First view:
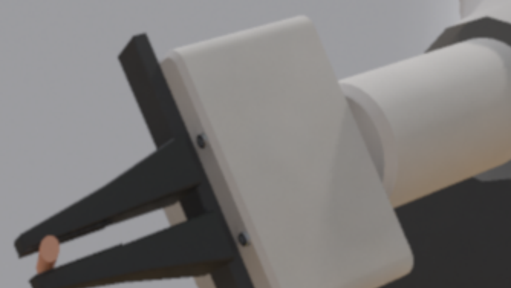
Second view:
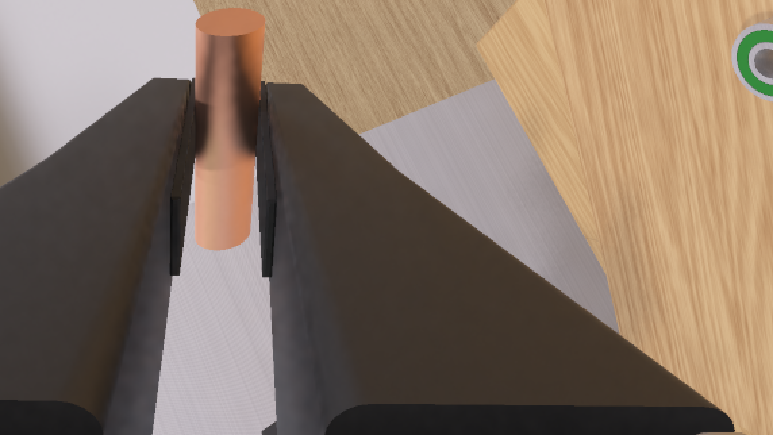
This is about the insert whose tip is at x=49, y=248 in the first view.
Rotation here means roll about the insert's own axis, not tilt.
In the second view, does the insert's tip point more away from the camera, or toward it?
away
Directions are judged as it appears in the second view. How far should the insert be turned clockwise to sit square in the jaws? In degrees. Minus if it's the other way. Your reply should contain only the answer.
25
